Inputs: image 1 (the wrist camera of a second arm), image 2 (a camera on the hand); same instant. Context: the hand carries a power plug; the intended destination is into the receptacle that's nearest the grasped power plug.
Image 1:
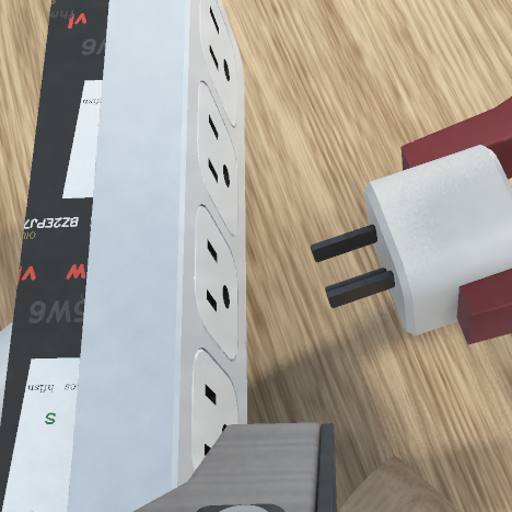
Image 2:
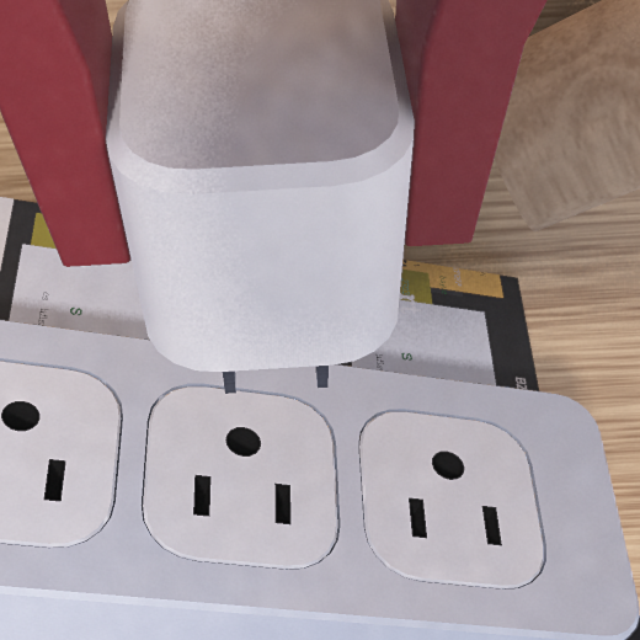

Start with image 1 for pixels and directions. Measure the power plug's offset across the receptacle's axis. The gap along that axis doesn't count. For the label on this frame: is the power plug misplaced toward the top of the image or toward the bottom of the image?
Bottom

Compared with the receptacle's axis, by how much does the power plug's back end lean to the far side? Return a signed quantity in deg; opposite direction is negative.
6.6

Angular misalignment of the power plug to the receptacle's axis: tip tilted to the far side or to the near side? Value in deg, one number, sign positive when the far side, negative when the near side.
-6.6

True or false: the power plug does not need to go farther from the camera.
True

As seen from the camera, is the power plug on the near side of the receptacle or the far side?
far

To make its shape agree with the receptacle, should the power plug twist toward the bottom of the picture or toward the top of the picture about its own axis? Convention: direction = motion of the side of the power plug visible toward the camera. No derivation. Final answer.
Up

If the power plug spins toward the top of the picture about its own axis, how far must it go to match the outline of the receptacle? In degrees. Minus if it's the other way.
2.3
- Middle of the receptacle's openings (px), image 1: [218, 285]
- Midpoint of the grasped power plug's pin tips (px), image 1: [323, 286]
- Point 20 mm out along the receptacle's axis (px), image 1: [303, 276]
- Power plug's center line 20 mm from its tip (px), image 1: [402, 259]
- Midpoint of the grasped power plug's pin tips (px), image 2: [273, 346]
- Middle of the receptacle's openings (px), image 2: [243, 472]
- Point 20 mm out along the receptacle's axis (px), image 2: [268, 395]
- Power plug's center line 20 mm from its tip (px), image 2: [267, 242]
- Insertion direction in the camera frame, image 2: [-0.23, 0.54, 0.81]
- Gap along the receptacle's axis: 23.9 mm
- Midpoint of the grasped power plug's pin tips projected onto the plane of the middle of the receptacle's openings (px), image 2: [243, 441]
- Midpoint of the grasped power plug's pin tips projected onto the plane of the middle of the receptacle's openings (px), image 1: [226, 296]
